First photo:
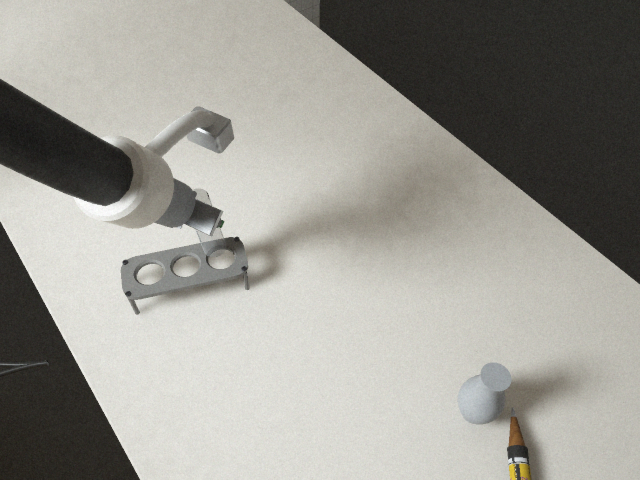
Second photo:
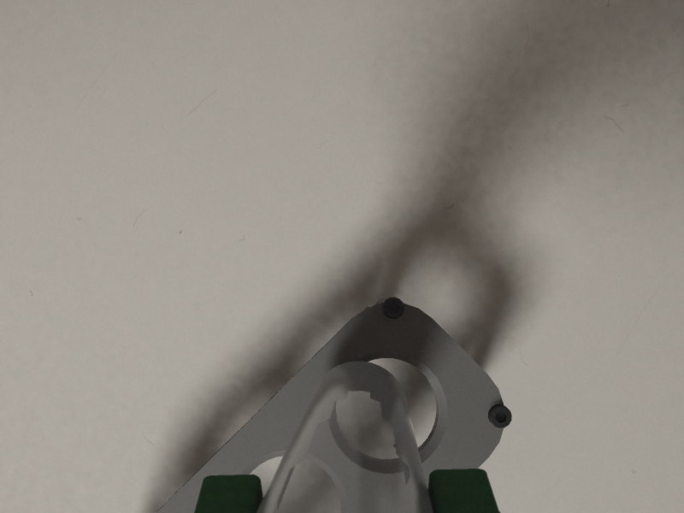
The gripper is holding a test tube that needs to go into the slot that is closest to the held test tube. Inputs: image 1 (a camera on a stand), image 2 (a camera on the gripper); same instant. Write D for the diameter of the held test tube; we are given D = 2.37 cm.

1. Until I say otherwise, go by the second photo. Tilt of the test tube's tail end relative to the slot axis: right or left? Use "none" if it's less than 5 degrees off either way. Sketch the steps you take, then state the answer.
Tip at (359, 408)
50 mm back along its center line: (348, 509)
If it were straight, that would be at (367, 484)
The difference has a component of 18.9 px left
At about 6.89 px/mm, that's 18.9 / 6.89 = 2.7 mm
Its tail end leans asin(2.7 / 50) = 3° that way, so its tip points right
Answer: none
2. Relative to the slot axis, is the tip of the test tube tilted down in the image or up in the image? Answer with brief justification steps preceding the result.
Tip at (359, 408)
50 mm back along its center line: (348, 509)
If it were straight, that would be at (367, 484)
The difference has a component of 25.5 px down in the image
At about 7.15 px/mm, that's 25.5 / 7.15 = 3.6 mm
Its tail end leans asin(3.6 / 50) = 4° that way, so its tip points up in the image
Answer: Up
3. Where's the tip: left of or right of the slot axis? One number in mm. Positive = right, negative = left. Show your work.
Tip at (359, 408), slot at (387, 411)
Gap along the axis ≈ 7.7 mm
Pushed straight in, it lands at (358, 401)
Its miss has a component of 29.3 px left
Scale that way ≈ 3.83 px/mm
Offset = 29.3 / 3.83 = 7.7 mm
Answer: -7.7
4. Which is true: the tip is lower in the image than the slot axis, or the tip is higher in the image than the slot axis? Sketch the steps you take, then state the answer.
Tip at (359, 408), slot at (387, 411)
Gap along the axis ≈ 7.7 mm
Pushed straight in, it lands at (358, 401)
Its miss has a component of 10.0 px up in the image
Scale that way ≈ 3.91 px/mm
Offset = 10.0 / 3.91 = 2.6 mm
Answer: Higher
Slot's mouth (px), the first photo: (221, 257)
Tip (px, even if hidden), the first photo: (215, 248)
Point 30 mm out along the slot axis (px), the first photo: (217, 239)
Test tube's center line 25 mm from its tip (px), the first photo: (209, 233)
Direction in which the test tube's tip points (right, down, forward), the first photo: [0.06, 0.56, 0.83]
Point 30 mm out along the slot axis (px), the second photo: (399, 446)
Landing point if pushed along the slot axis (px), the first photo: (216, 252)
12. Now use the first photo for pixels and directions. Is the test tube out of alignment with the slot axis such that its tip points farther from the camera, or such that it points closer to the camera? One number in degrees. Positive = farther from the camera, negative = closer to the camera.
1
